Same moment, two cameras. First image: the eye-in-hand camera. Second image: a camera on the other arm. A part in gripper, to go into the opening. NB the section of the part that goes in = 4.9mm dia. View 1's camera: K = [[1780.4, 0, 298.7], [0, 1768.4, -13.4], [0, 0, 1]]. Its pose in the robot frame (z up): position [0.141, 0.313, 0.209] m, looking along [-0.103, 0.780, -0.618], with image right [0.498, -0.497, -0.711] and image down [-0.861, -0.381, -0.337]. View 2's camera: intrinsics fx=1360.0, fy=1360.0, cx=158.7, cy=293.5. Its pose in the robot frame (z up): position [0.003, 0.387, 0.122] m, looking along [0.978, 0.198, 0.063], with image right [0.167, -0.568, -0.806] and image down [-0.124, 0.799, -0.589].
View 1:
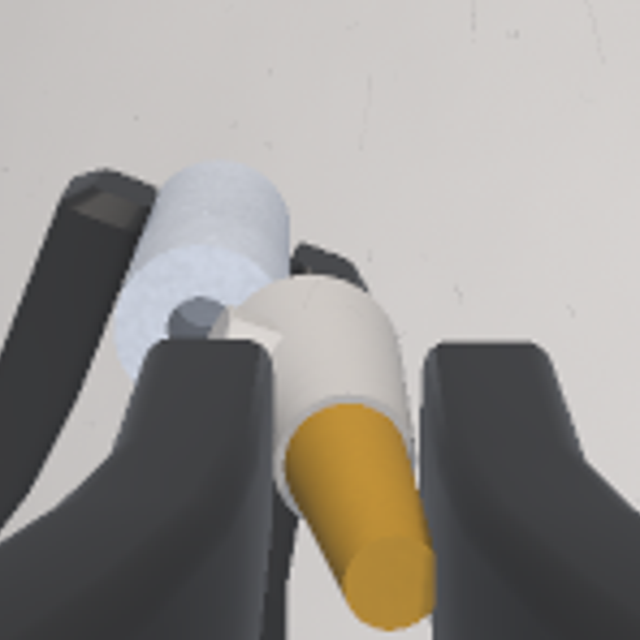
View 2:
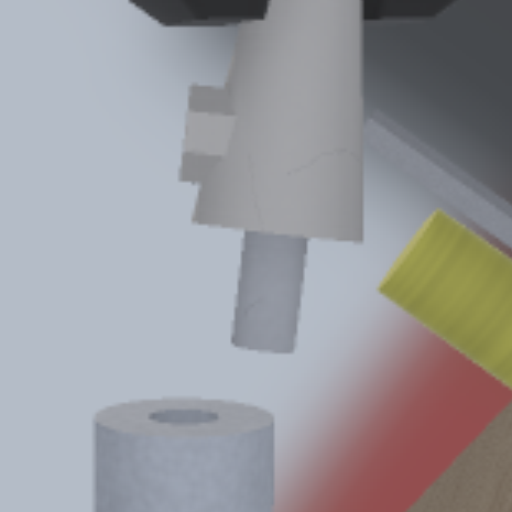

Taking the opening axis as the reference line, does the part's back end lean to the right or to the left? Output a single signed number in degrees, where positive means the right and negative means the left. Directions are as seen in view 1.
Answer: 7

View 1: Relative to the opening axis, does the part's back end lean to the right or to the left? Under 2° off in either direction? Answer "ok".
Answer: Right

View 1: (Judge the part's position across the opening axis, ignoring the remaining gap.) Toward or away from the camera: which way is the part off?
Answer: Toward the camera

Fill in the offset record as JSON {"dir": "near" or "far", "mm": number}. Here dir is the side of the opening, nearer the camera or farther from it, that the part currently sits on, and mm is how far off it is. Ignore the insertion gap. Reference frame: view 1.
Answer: {"dir": "near", "mm": 2}

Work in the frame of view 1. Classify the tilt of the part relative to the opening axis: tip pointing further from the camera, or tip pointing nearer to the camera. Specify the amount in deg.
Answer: 1° further
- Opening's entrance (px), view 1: (200, 329)
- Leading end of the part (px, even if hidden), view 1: (292, 328)
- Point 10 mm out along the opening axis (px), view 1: (193, 373)
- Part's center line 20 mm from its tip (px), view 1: (329, 422)
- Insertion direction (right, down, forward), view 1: [0.00, -0.12, 0.99]
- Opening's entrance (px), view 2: (184, 416)
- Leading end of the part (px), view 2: (262, 348)
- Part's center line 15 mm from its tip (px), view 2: (286, 152)
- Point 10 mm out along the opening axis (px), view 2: (184, 282)
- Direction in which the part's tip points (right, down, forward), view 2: [-0.11, 0.99, 0.08]
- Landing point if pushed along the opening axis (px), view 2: (261, 405)
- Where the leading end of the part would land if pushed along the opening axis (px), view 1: (292, 310)
